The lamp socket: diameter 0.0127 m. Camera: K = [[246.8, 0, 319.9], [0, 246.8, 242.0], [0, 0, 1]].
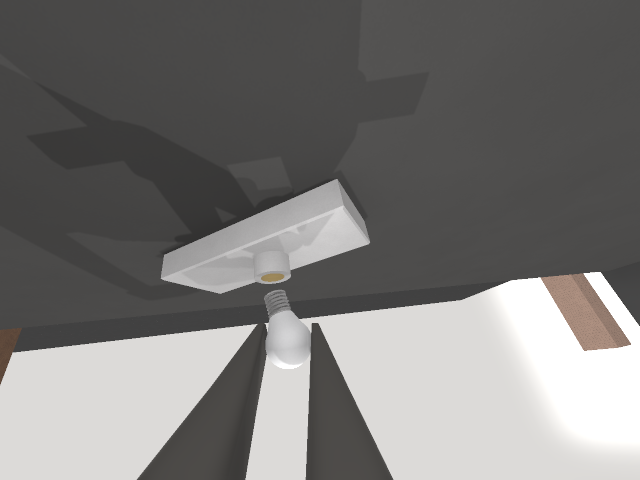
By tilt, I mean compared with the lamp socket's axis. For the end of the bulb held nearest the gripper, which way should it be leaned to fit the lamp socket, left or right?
left
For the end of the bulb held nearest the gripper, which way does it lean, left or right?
right
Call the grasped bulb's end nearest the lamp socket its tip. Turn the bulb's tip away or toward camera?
toward
